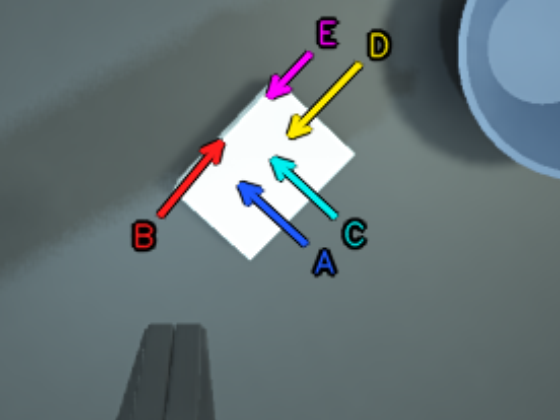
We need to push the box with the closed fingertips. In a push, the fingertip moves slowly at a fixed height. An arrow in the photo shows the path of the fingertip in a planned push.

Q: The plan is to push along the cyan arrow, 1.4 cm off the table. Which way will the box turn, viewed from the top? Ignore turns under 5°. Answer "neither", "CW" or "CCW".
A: CCW
